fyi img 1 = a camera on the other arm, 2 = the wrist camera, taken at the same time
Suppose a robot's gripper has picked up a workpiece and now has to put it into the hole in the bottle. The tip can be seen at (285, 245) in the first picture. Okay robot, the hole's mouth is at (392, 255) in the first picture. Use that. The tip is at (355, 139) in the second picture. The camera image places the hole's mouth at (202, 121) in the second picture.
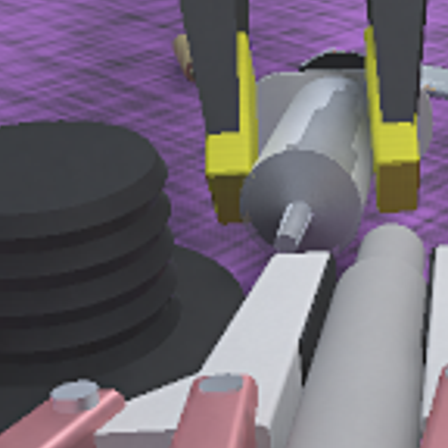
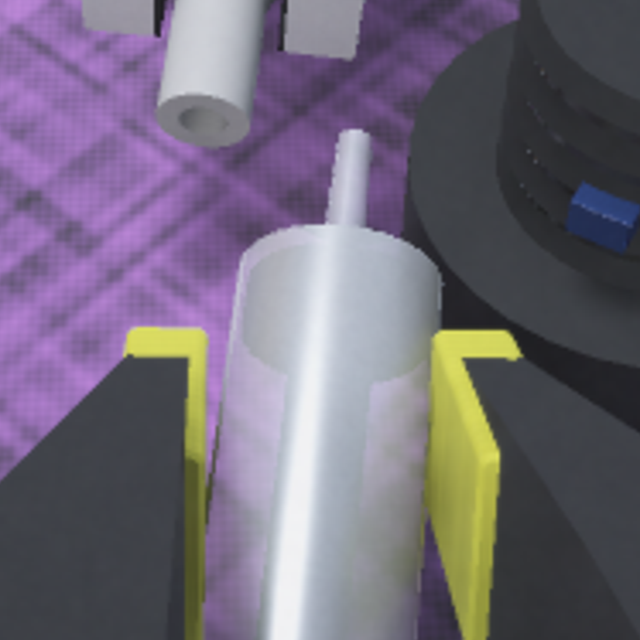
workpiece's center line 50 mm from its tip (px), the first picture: (322, 155)
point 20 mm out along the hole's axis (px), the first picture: (399, 218)
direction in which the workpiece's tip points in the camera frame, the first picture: [0.04, 0.33, -0.94]
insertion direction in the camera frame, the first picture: [0.04, 0.29, -0.96]
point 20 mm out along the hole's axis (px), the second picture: (178, 278)
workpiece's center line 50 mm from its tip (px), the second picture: (309, 567)
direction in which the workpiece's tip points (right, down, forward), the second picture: [0.12, -0.87, 0.47]
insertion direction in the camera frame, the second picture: [0.12, -0.90, 0.43]
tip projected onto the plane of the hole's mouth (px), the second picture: (356, 128)
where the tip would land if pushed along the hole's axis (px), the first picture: (284, 248)

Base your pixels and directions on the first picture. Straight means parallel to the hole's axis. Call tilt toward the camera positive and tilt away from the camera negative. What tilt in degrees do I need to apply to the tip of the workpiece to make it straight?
+2°

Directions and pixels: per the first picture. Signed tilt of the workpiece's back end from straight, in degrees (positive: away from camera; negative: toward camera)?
-2°
